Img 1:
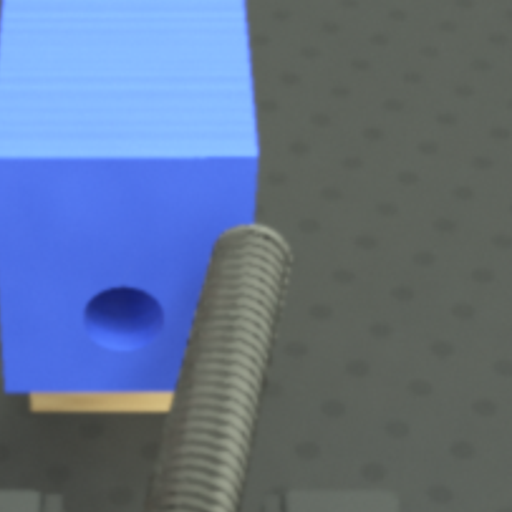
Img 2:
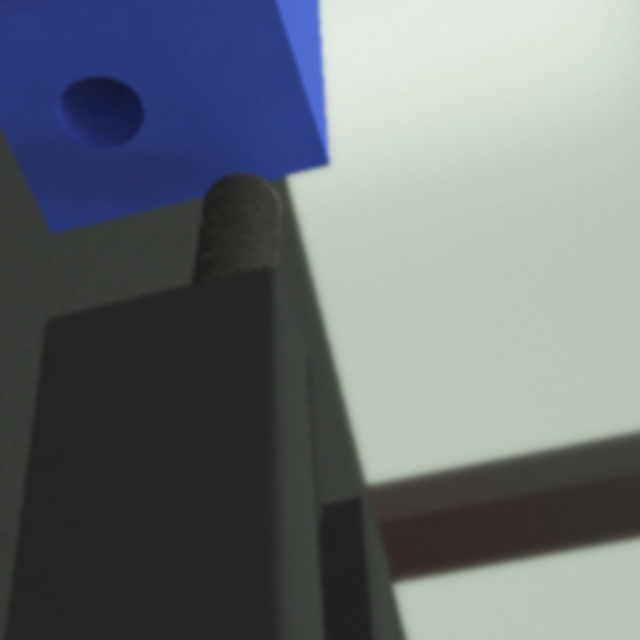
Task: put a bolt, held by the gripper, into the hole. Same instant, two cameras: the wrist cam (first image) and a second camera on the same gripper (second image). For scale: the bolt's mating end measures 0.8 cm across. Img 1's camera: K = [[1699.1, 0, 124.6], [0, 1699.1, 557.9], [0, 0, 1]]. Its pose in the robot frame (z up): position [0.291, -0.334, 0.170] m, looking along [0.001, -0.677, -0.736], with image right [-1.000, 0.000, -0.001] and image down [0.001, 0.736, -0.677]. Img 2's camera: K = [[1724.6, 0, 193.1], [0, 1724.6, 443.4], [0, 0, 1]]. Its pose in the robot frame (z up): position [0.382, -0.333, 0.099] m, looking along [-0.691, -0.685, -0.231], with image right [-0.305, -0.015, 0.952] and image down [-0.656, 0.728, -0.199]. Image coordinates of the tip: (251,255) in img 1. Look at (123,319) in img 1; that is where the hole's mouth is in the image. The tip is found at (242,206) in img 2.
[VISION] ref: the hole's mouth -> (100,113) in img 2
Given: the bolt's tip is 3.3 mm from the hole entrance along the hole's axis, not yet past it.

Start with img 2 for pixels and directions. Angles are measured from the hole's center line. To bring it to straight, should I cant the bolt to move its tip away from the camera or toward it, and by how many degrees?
Tip toward the camera, 10°

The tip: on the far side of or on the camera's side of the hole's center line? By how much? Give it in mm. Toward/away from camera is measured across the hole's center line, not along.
Far side, 8.1 mm

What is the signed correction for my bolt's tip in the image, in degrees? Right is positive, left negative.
-4°

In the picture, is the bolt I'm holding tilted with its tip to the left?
No

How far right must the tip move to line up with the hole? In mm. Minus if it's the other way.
-14.1

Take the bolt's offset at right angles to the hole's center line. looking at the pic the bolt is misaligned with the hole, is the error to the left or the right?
to the right
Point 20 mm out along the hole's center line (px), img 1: (123,454)
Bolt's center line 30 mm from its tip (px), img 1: (201,469)
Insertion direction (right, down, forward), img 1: [0.00, -0.74, 0.68]
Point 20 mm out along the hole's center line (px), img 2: (89,248)
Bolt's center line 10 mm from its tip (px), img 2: (237,256)
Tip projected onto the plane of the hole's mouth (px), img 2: (242,185)
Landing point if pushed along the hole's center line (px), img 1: (250,235)
